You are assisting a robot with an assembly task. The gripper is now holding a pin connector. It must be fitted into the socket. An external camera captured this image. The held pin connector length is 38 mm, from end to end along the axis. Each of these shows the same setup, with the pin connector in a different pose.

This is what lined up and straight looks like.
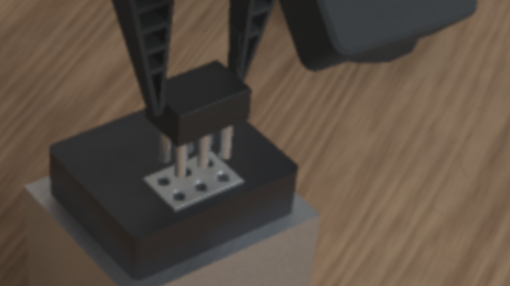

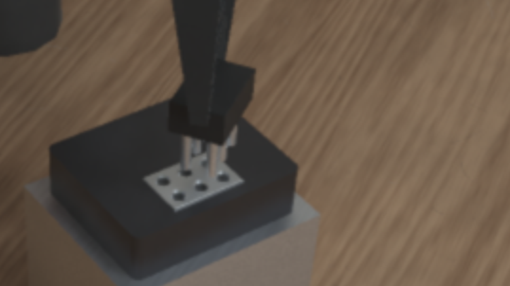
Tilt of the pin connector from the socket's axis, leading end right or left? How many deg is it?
0°
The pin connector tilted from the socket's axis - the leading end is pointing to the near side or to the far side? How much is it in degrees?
0°
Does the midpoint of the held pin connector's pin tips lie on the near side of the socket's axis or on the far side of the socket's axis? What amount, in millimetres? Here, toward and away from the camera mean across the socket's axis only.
Far side, 4.4 mm
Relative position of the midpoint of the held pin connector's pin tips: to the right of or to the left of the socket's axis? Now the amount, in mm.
Right, 5.9 mm
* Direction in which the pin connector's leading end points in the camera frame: [-0.02, 0.69, 0.73]
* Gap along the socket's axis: 10.6 mm

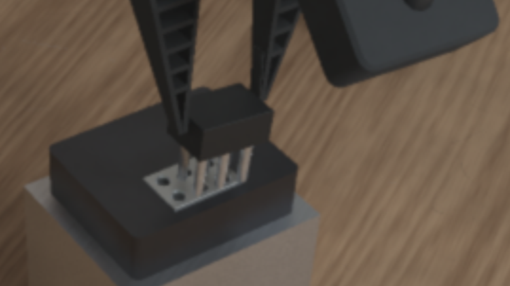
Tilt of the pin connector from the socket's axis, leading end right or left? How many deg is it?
Left, 4°
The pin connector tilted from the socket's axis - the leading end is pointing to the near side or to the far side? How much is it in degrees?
Near side, 5°
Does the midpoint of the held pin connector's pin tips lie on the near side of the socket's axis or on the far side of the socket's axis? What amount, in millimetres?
Near side, 1.0 mm
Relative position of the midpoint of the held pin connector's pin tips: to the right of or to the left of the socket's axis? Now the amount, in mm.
Right, 8.1 mm
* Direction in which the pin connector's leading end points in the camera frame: [-0.09, 0.74, 0.67]
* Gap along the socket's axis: 1.7 mm

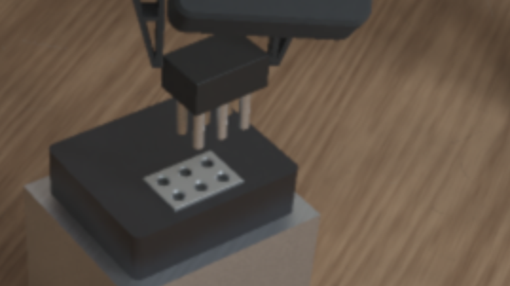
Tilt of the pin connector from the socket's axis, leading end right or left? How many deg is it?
Right, 1°
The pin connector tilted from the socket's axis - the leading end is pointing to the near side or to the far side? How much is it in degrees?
0°
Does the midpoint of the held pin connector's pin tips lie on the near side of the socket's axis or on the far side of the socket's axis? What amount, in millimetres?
Near side, 0.7 mm
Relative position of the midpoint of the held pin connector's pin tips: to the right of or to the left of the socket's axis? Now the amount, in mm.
Right, 6.9 mm
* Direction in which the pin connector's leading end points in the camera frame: [0.00, 0.69, 0.73]
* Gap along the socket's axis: 28.8 mm

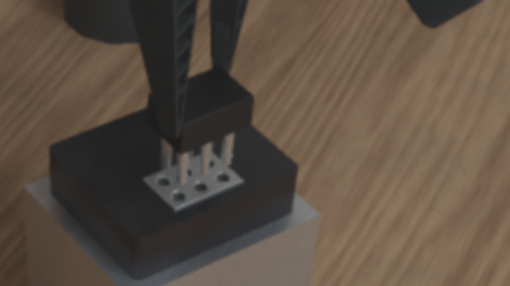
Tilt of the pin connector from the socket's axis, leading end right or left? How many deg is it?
Left, 1°
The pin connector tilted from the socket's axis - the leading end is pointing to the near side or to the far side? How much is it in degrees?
Far side, 1°
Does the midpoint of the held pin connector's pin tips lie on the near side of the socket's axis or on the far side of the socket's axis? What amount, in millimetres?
Near side, 2.9 mm
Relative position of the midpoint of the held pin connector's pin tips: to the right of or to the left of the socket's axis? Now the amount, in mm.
Right, 0.7 mm
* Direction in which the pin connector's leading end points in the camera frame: [-0.03, 0.67, 0.74]
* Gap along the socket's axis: 10.8 mm

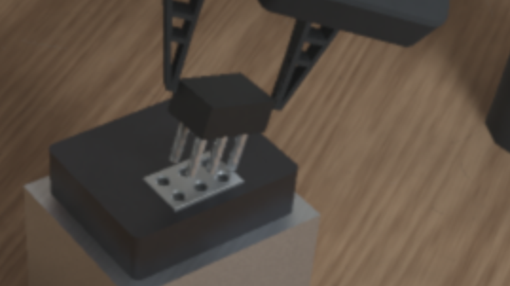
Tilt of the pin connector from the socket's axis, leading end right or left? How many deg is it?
Left, 13°
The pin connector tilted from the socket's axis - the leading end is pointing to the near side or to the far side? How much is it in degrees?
Near side, 11°
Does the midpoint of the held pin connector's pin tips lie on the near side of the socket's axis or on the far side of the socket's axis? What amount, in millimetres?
Far side, 5.4 mm
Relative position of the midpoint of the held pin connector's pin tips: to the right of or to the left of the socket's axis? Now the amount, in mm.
Right, 3.8 mm
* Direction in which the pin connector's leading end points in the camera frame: [-0.25, 0.78, 0.58]
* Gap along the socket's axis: 4.3 mm

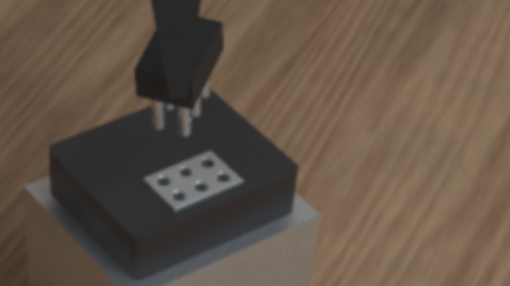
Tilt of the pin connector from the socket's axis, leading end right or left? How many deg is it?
Right, 4°
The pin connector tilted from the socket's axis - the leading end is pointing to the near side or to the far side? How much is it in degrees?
Far side, 9°
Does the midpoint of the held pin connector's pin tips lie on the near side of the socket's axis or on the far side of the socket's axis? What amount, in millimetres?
Far side, 7.4 mm
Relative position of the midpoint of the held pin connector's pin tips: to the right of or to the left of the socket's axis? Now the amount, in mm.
Left, 6.7 mm
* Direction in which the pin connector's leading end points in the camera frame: [0.05, 0.56, 0.82]
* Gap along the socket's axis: 31.8 mm

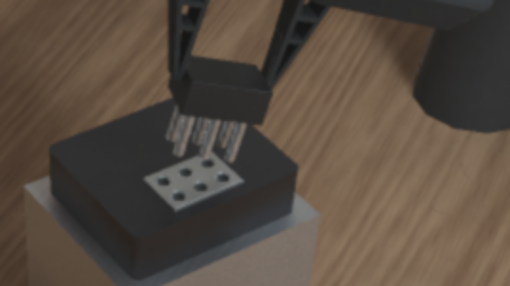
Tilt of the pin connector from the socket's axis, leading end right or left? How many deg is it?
Left, 13°
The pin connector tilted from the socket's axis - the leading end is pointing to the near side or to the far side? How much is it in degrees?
Near side, 11°
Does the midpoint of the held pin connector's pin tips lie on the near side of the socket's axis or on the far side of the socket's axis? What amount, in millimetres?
Far side, 2.4 mm
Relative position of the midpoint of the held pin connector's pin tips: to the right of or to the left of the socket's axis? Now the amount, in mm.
Right, 2.1 mm
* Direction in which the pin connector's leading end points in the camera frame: [-0.26, 0.77, 0.58]
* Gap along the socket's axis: 15.0 mm
